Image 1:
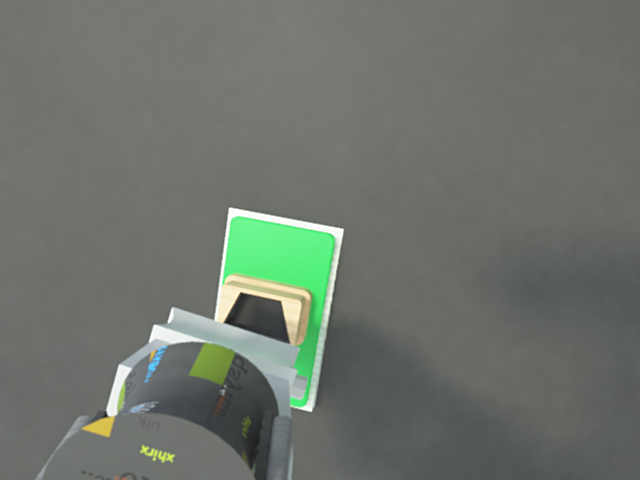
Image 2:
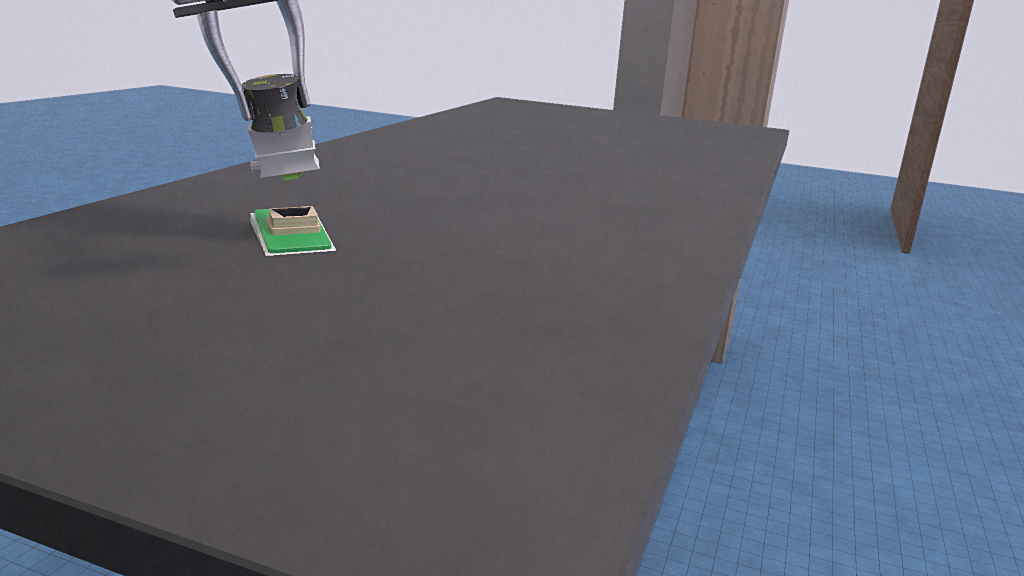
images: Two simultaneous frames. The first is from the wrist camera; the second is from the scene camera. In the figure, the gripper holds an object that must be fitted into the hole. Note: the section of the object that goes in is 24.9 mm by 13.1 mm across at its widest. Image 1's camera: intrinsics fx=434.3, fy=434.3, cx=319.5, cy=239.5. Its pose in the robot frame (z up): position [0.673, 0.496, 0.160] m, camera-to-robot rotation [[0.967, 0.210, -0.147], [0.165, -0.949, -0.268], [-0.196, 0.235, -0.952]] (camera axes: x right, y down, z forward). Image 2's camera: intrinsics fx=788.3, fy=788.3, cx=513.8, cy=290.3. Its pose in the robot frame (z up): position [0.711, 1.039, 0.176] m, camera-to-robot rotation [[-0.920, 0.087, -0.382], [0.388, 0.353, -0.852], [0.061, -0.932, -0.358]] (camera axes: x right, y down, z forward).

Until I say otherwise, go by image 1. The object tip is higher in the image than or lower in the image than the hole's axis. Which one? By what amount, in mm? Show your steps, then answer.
Tip at (232, 346), hole at (257, 316)
Gap along the axis ≈ 28.1 mm
Pushed straight in, it lands at (257, 321)
Its miss has a component of 5.5 px toward the bottom of the picture
Scale that way ≈ 2.29 px/mm
Offset = 5.5 / 2.29 = 2.4 mm
Answer: 2.4 mm lower
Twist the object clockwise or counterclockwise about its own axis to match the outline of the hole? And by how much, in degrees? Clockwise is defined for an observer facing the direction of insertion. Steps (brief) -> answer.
Across its tip, its midline runs from (211, 339) to (252, 353)
Matched to the hole, that would run from (210, 343) to (253, 349)
So it's rolled about 9° clockwise
Answer: 9° counterclockwise
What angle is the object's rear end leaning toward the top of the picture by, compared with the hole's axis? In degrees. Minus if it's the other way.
-2
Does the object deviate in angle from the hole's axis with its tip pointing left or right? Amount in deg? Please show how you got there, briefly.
Tip at (232, 346)
50 mm back along its center line: (191, 430)
If it were straight, that would be at (156, 421)
The difference has a component of 33.7 px right
At about 3.76 px/mm, that's 33.7 / 3.76 = 9.0 mm
Its rear end leans asin(9.0 / 50) = 10° that way, so its tip points left
Answer: 10° left
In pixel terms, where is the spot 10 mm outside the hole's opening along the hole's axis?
(249, 323)
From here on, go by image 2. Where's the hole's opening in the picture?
(293, 212)
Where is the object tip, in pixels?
(291, 177)
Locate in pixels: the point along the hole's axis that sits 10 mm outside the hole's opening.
(292, 200)
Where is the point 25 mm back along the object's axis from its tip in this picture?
(284, 147)
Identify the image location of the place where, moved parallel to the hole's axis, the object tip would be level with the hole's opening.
(292, 210)
